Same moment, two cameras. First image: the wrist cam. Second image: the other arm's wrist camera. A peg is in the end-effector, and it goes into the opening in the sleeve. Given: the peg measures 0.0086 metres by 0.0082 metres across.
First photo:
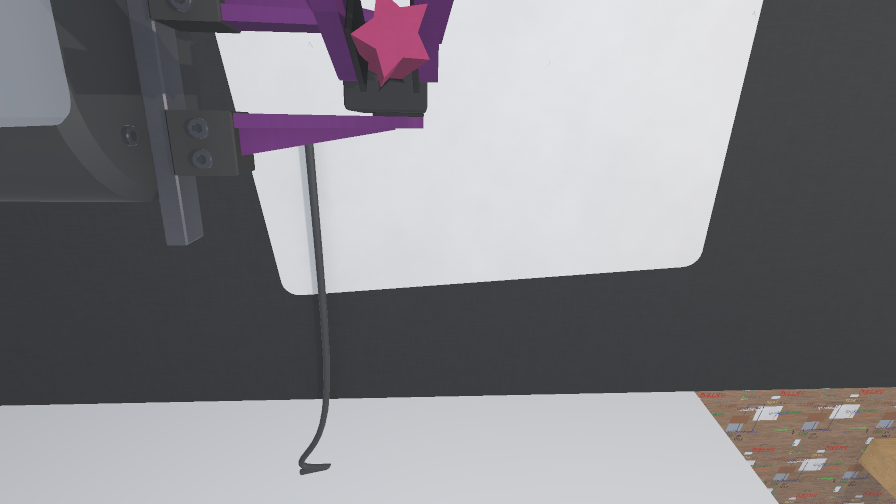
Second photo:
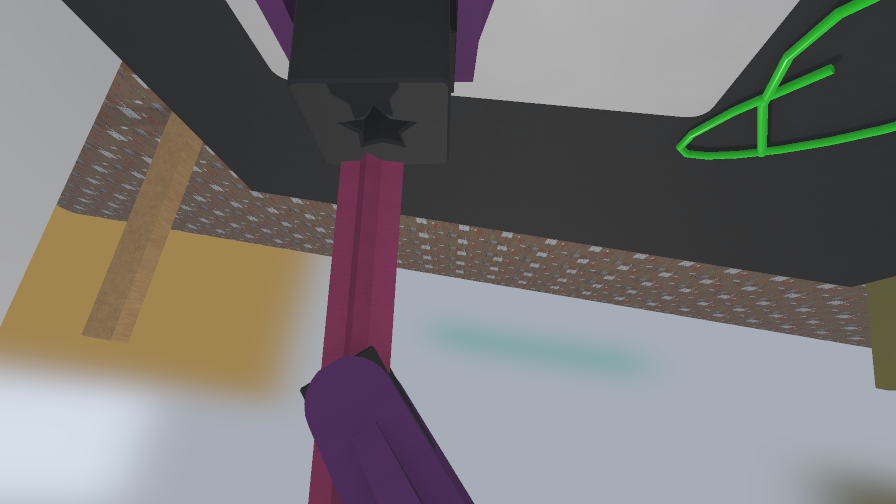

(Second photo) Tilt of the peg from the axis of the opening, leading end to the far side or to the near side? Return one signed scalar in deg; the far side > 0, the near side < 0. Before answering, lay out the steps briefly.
If it were straight, the peg would be seen about 62° from end-on
It's seen about 68° from end-on
Its tail end leans 68 - 62 = 6° to the far side, so its leading end points to the near side
So: -6
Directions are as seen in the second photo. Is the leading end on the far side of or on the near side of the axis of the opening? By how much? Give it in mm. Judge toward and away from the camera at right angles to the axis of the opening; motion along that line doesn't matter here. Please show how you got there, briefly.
Leading end at x=374, y=166, opening at x=379, y=129
Gap along the axis ≈ 5.5 mm
Pushed straight in, it lands at x=375, y=131
Its miss has a component of 1.8 px to the far side
Scale that way ≈ 3.95 px/mm
Offset = 1.8 / 3.95 = 0.5 mm
So: Far side, 0.5 mm
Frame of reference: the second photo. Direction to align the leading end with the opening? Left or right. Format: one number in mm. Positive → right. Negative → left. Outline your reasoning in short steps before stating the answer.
Leading end at x=374, y=166, opening at x=379, y=129
Gap along the axis ≈ 5.5 mm
Pushed straight in, it lands at x=375, y=131
Its miss has a component of 3.2 px left
Scale that way ≈ 7.14 px/mm
Offset = 3.2 / 7.14 = 0.4 mm
So: +0.4
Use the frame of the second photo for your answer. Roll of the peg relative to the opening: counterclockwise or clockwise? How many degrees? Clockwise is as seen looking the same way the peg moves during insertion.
Counterclockwise, 3°
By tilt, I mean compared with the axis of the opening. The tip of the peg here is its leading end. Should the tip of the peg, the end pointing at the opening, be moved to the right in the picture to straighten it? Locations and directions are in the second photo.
No
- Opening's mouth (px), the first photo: x=385, y=67
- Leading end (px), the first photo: x=384, y=67
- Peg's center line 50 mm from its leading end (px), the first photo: x=391, y=42
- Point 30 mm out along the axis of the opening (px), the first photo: x=371, y=46
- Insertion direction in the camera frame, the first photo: [-0.04, -0.29, 0.96]
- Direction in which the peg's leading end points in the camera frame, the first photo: [-0.13, -0.34, 0.93]
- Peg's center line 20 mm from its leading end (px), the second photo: x=362, y=311
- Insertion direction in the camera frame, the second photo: [-0.01, -0.96, 0.29]
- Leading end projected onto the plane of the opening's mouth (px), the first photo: x=386, y=69
